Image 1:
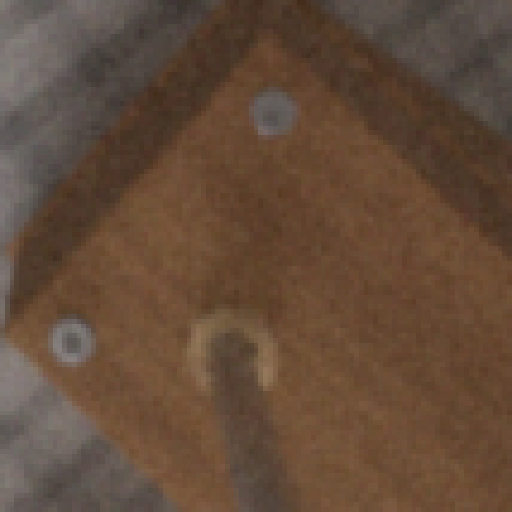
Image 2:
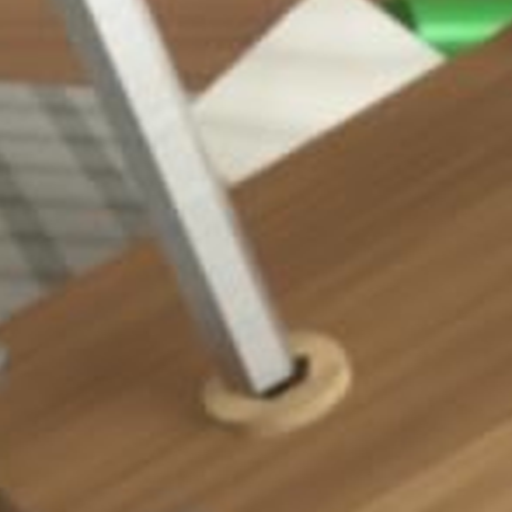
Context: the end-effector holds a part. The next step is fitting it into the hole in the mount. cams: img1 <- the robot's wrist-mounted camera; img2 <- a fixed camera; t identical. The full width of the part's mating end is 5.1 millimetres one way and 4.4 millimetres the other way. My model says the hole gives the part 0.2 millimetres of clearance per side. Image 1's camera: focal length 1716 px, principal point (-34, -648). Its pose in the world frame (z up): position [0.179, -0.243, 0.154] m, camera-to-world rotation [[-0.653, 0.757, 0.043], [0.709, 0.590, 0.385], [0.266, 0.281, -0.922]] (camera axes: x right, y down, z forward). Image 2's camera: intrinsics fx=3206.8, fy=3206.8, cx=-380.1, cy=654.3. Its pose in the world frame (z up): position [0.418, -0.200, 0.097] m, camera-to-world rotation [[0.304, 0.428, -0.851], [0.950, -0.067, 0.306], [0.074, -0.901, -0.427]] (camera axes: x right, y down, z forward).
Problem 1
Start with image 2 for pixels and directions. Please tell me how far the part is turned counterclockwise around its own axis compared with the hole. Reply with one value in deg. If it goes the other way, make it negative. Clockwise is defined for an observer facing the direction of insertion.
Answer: -2
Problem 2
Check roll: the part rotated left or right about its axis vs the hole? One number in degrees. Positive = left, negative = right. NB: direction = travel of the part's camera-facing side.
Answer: 2
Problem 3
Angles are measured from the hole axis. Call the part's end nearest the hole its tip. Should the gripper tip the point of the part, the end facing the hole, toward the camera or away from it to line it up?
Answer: Away from it
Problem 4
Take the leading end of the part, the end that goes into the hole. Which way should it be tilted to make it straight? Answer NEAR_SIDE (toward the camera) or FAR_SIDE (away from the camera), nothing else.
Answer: FAR_SIDE
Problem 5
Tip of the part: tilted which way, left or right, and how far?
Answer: 2° to the right
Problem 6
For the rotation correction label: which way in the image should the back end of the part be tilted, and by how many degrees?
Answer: Right, 2°
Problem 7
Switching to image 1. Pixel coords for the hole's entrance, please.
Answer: (232, 356)
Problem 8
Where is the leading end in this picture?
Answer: (226, 353)
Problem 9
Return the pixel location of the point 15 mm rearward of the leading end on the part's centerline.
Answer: (245, 421)
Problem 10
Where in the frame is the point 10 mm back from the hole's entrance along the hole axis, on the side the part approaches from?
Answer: (236, 410)
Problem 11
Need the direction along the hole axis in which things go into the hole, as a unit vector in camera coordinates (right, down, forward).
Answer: [0.12, 0.05, 0.99]
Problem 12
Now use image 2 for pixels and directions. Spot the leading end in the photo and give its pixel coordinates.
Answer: (262, 377)
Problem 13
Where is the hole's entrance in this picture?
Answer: (273, 376)
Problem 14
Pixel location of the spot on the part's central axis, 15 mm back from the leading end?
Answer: (175, 178)
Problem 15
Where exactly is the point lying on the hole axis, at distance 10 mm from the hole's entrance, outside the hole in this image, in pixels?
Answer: (225, 250)
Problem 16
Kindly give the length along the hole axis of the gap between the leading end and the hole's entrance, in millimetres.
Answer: 0.4
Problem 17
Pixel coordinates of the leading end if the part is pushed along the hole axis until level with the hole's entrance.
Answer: (264, 382)
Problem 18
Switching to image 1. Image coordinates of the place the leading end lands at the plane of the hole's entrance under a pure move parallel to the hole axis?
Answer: (226, 351)
